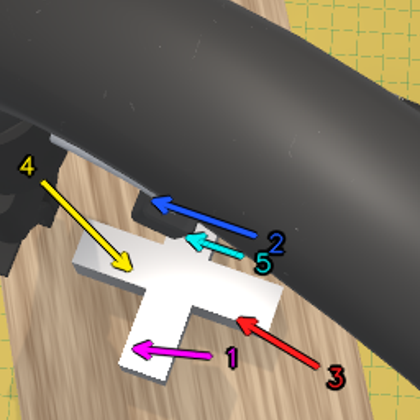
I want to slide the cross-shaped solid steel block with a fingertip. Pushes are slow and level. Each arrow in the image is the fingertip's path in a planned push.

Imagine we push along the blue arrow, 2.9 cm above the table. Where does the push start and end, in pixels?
From (254, 235) to (154, 201)

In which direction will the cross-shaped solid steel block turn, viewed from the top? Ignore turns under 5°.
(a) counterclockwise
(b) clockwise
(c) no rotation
a
